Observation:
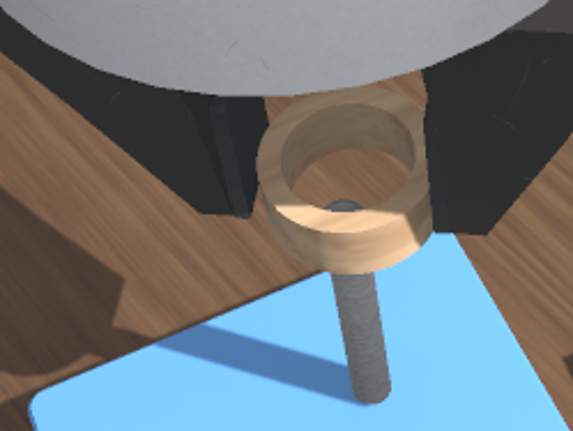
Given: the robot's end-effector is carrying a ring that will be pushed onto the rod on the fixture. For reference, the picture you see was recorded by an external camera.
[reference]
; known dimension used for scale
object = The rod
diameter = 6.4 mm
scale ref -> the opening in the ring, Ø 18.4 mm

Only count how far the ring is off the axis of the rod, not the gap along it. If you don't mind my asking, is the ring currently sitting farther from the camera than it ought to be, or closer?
farther
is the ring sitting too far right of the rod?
yes
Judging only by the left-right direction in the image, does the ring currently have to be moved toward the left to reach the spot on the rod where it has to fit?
Yes
